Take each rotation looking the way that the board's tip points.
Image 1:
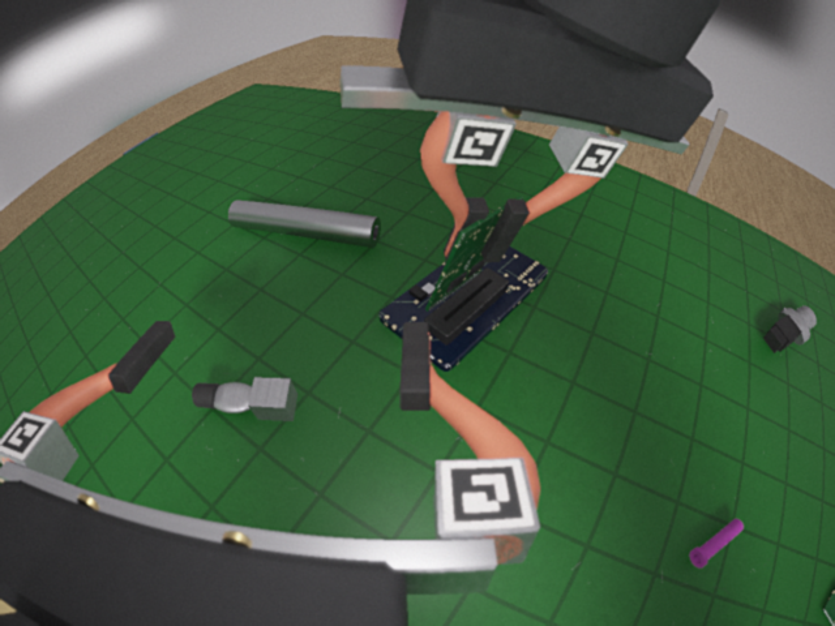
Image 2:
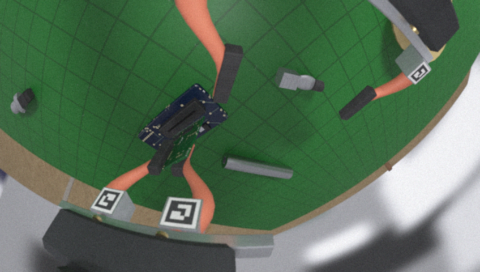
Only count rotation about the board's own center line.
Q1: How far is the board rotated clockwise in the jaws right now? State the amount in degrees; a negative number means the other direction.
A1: -31
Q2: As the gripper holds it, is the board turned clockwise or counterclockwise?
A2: Counterclockwise
